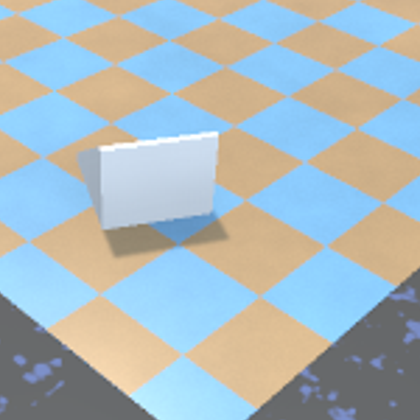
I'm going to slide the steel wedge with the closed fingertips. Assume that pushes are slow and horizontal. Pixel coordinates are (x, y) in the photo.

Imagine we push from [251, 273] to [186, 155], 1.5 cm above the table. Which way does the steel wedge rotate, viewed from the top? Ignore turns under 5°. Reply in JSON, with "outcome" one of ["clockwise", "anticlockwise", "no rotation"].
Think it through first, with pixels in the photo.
In the photo, it goes mostly up.
The center of mass is at [146, 169]. Projected to the push's height, it's at [147, 151].
The push's line passes right of the center of mass.
Pushing up, right of the center of mass, turns it counterclockwise.
Answer: {"outcome": "anticlockwise"}
